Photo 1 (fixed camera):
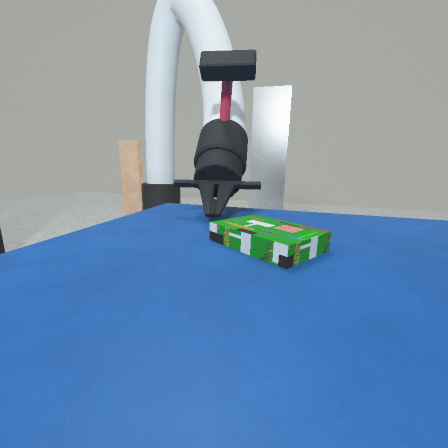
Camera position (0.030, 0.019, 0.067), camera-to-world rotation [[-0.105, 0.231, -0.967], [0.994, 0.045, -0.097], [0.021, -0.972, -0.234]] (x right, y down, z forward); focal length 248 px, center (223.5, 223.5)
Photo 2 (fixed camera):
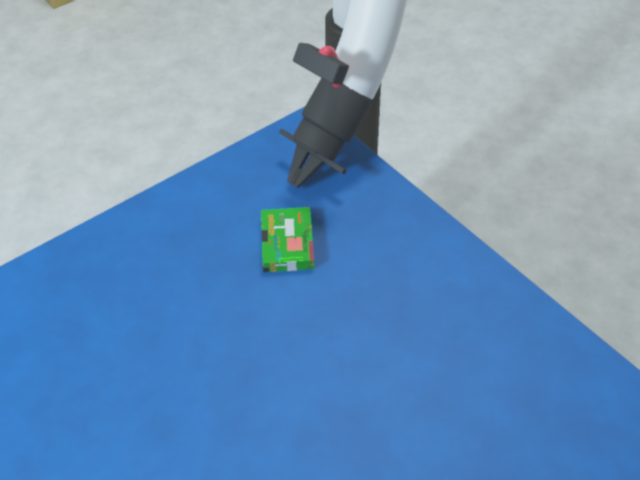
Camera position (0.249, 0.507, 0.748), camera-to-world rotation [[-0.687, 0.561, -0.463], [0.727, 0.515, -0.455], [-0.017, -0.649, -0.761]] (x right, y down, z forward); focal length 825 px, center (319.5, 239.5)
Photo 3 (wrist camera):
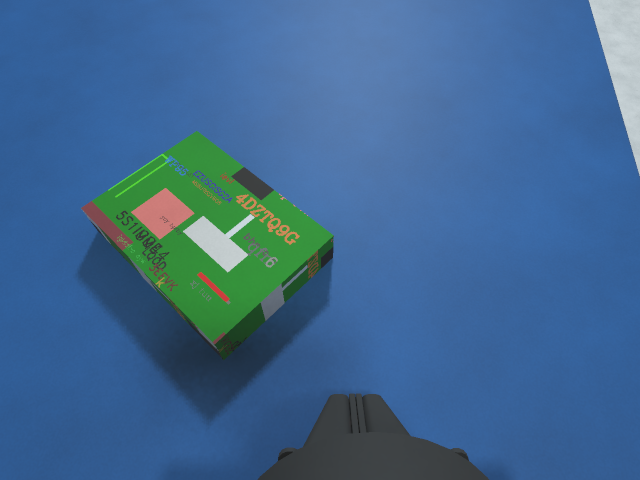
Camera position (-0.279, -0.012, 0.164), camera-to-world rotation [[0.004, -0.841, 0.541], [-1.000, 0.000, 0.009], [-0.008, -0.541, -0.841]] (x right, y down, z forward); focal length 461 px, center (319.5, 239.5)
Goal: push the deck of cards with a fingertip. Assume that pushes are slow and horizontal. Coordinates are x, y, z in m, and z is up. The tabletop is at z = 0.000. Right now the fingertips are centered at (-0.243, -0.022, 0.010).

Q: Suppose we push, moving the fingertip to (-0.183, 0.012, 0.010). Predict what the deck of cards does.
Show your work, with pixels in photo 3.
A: The push goes from (355, 402) to (262, 245).
In photo 3, it goes mostly up.
The center of mass is at (208, 233).
The push's line passes right of the center of mass.
Pushing up, right of the center of mass, turns it counterclockwise.
Answer: It slides, and turns counterclockwise by about 10° (seen from above).
